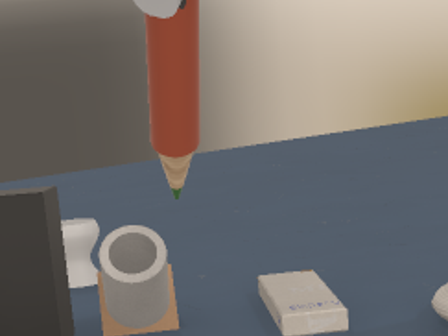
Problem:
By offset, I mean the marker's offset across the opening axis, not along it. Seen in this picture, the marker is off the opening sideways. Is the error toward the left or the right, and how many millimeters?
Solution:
Toward the right, 16 mm
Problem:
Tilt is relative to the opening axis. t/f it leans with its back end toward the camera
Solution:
false
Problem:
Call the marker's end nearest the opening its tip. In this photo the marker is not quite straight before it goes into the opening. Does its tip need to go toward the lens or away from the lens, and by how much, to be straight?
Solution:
Away from the lens, 8°
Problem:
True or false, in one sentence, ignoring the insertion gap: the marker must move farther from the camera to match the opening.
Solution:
False, it must not move farther from the camera.
